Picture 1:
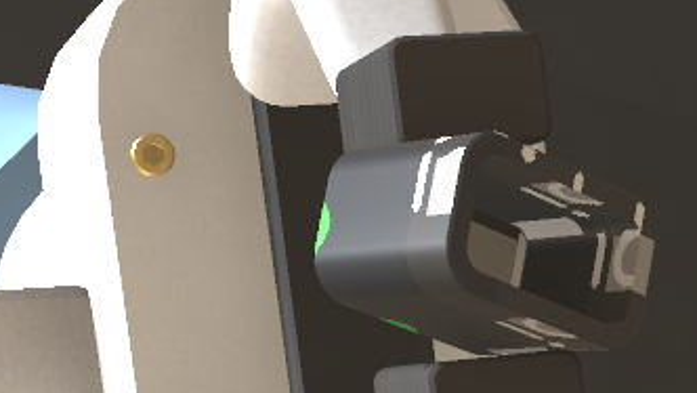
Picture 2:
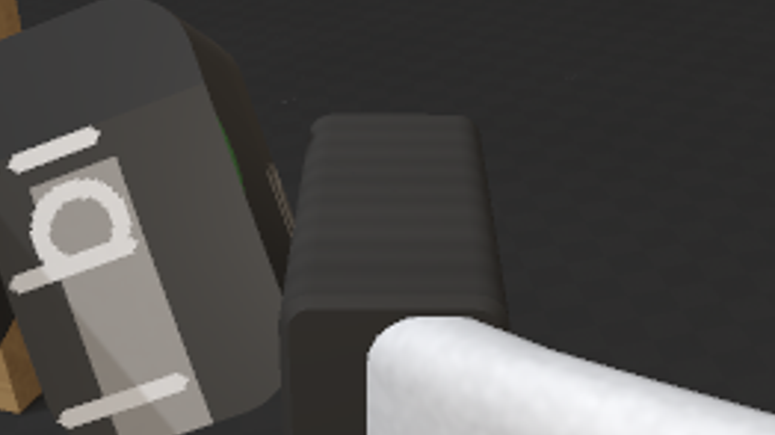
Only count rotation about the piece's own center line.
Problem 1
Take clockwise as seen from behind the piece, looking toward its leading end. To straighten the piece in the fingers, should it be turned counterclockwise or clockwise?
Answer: Clockwise
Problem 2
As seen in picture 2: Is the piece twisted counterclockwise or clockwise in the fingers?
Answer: Counterclockwise
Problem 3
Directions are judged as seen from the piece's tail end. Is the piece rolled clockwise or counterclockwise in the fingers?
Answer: Counterclockwise
